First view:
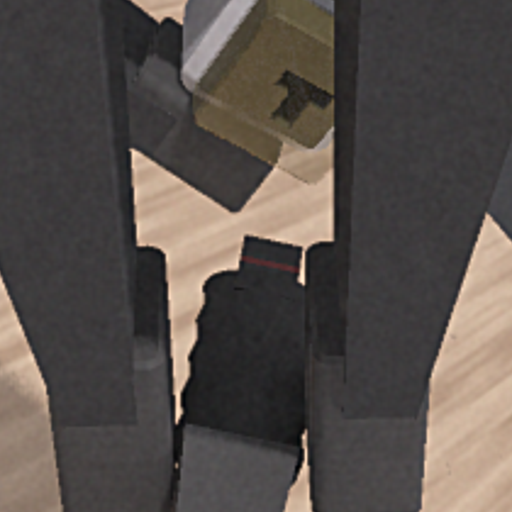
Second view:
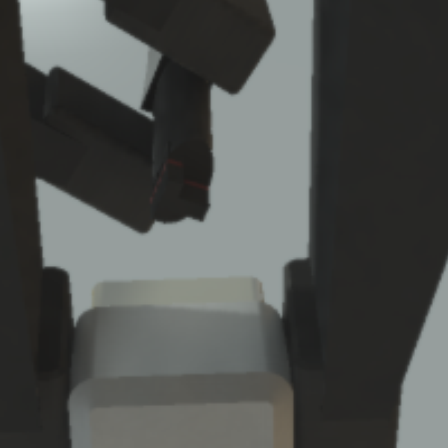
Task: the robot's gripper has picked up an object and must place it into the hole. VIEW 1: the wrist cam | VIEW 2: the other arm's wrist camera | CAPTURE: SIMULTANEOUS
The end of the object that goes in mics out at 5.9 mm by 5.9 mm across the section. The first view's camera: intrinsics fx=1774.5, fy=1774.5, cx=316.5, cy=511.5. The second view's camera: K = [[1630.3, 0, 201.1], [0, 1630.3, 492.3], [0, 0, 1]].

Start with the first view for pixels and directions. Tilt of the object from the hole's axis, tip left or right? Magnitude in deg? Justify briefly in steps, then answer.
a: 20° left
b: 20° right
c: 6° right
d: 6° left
Tip at (268, 262)
30 mm back along its center line: (235, 466)
If it were straight, that would be at (273, 481)
The difference has a component of 37.5 px left
At about 11.47 px/mm, that's 37.5 / 11.47 = 3.3 mm
Its tail end leans asin(3.3 / 30) = 6° that way, so its tip points right
Answer: c
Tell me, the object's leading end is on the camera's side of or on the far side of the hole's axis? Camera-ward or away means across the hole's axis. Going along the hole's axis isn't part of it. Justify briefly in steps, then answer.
The first view: tip at (268, 262), hole at (294, 103)
The second view: tip at (183, 207), hole at (179, 352)
Let g be the gap along the axis, d the offset away from the first view's camera, and s the offset to the right in the first view
s ≈ -3.2 mm
In the first view it looks 15.2 mm out along the axis: 0.56 g + 0.83 d + 0.01 s = 15.2
In the second view it looks 16.6 mm out along the axis: 0.48 g - 0.5 d - 0.72 s = 16.6
Solving: g = 28.7 mm, d = -1.0 mm
Answer: Camera's side
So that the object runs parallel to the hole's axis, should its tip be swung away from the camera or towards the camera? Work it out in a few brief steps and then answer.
If it were straight, the object would be seen about 39° from end-on
It's seen about 36° from end-on
Its tail end leans 39 - 36 = 3° towards the camera, so its tip points away from the camera
Answer: Towards
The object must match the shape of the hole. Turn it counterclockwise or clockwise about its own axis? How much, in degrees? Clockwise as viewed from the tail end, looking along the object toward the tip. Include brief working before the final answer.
Across its tip, its midline runs from (239, 256) to (297, 269)
Matched to the hole, that would run from (244, 248) to (293, 277)
So it's rolled about 23° counterclockwise
Answer: Clockwise, 23°
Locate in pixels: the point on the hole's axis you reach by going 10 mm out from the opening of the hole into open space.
(296, 158)
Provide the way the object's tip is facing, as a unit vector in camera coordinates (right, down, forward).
[0.08, -0.69, 0.72]
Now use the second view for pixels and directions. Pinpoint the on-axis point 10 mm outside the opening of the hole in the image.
(177, 306)
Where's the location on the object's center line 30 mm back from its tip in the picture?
(180, 86)
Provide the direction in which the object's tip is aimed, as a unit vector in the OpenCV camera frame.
[0.02, 0.66, -0.75]
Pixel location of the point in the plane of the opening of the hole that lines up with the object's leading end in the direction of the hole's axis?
(188, 324)
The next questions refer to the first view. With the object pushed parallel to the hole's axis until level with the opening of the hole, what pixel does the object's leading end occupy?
(265, 97)
